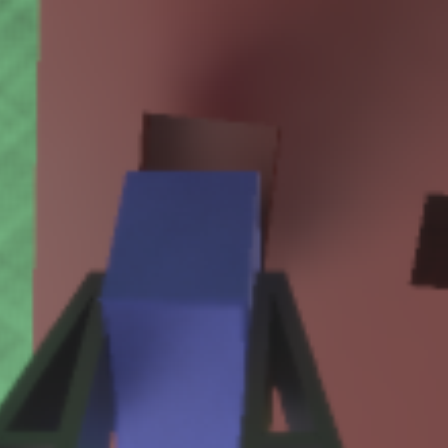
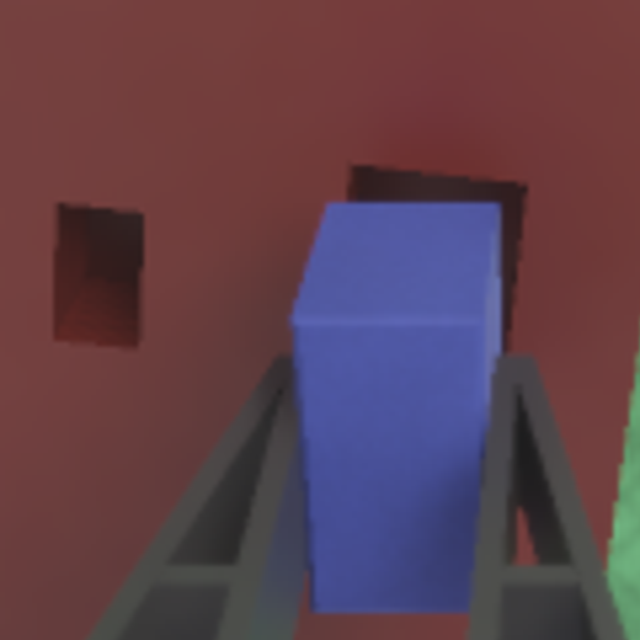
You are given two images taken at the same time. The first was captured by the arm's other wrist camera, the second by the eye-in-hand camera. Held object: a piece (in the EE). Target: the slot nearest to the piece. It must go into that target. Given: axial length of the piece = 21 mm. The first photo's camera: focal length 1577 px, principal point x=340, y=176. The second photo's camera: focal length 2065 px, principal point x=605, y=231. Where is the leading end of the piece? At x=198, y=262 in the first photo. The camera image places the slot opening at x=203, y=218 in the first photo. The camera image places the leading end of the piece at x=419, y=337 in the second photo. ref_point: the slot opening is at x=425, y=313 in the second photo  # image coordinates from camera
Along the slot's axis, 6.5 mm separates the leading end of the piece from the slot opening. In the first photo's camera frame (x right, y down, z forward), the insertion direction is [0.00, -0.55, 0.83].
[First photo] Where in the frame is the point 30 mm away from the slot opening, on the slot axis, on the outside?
x=178, y=408

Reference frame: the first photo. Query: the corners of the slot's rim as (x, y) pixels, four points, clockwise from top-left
x=142, y=112, x=281, y=127, x=258, y=315, x=130, y=303

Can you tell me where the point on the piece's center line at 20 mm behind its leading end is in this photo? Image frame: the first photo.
x=182, y=392

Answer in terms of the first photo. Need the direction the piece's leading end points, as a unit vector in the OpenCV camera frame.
[0.00, -0.56, 0.83]

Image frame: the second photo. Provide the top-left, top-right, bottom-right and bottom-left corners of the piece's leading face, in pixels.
x=336, y=205, x=492, y=205, x=498, y=463, x=350, y=463

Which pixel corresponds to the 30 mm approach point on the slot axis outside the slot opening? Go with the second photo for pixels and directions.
x=391, y=504

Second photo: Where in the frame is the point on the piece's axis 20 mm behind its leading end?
x=395, y=463

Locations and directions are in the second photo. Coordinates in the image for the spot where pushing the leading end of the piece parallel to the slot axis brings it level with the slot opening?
x=425, y=302

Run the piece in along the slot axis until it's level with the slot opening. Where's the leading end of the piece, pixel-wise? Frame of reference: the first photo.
x=203, y=226

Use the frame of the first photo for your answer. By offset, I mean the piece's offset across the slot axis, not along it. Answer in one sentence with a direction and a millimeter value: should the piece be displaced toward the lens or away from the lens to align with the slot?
It should be displaced 1.0 mm toward the lens.

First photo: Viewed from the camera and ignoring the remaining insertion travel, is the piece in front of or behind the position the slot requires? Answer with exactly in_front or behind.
behind

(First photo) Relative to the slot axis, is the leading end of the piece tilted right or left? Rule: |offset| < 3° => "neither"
neither

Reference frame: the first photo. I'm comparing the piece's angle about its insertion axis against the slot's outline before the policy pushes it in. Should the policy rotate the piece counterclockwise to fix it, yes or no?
No.

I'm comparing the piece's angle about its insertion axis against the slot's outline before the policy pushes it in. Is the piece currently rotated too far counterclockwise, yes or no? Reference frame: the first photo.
Yes.
